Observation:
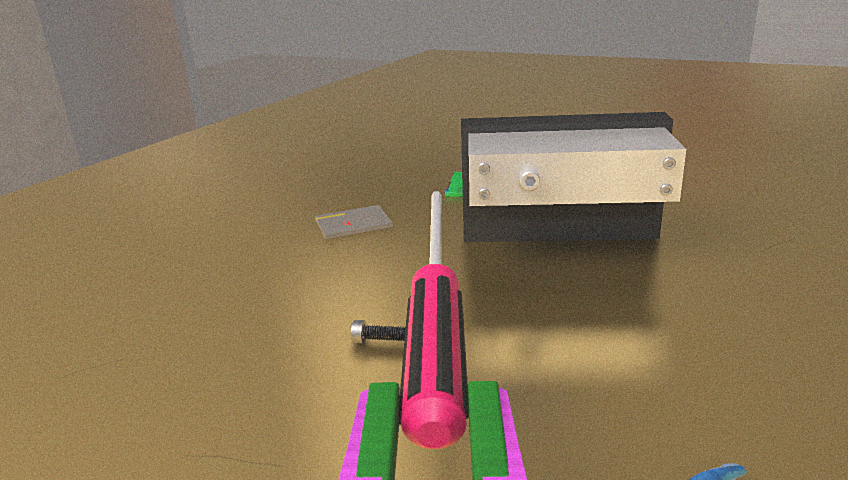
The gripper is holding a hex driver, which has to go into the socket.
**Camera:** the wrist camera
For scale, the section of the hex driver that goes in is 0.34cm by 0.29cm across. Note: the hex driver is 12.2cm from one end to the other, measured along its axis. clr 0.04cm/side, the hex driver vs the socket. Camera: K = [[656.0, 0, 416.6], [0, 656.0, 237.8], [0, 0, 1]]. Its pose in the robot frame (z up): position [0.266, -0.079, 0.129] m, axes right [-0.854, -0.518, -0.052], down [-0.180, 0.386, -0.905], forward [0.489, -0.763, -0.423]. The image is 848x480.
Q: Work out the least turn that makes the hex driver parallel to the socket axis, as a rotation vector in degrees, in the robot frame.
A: [0, 0, -2]
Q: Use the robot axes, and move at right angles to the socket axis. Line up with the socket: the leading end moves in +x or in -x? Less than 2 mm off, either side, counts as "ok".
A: -x
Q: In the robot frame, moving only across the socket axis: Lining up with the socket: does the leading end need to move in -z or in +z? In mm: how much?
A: +z, 1 mm
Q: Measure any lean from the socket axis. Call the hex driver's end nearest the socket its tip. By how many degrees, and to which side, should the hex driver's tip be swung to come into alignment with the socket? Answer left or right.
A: 2 degrees, right
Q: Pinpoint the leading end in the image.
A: (436, 195)
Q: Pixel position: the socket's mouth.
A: (530, 181)
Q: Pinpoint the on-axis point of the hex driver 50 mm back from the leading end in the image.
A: (435, 259)
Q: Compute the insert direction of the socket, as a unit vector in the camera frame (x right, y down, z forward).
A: [0.07, -0.43, 0.90]
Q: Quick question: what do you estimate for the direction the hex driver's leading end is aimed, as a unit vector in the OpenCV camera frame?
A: [0.03, -0.42, 0.91]
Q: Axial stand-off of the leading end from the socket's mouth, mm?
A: 10 mm
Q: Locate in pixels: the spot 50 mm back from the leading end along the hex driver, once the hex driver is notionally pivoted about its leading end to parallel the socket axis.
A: (429, 259)
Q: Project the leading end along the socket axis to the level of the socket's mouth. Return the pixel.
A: (437, 185)
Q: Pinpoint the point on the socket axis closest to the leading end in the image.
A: (532, 191)
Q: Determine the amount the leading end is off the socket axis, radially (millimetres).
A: 34 mm
